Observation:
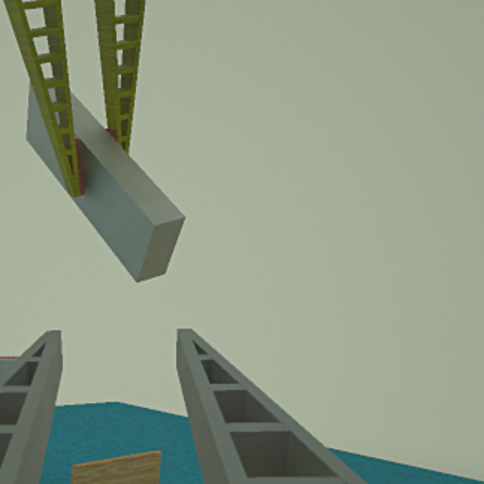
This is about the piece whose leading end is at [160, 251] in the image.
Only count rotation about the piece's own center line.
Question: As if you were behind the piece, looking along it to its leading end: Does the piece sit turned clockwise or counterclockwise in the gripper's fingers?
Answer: counterclockwise

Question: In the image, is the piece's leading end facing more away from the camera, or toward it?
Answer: toward
